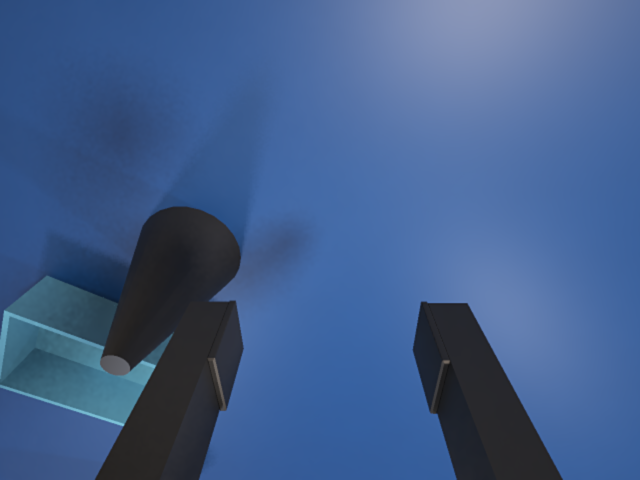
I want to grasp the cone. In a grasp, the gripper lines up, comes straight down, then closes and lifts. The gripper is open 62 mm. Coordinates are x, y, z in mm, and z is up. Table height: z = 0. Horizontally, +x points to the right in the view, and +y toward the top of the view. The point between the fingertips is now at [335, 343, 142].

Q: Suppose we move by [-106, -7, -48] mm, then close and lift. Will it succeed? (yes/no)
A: no
